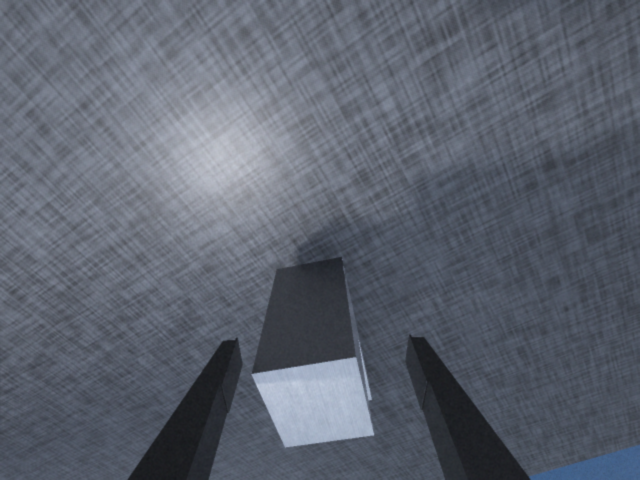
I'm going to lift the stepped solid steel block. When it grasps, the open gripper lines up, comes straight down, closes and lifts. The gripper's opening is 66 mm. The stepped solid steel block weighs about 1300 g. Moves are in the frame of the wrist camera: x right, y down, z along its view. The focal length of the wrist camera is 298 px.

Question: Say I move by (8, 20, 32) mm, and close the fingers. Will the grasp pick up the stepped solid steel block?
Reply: Yes

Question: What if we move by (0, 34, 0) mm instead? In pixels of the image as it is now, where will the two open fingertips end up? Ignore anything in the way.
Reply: (240, 437) and (406, 434)

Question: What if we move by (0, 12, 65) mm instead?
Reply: (268, 331) and (376, 329)

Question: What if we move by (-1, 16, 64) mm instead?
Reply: (266, 339) and (374, 337)

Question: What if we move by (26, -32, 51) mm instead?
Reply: (310, 261) and (427, 259)

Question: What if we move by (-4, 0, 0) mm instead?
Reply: (230, 351) and (396, 348)

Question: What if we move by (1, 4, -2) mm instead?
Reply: (240, 363) and (410, 360)

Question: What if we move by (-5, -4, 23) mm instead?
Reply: (242, 324) and (381, 322)

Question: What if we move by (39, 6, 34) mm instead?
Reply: (333, 338) and (463, 336)
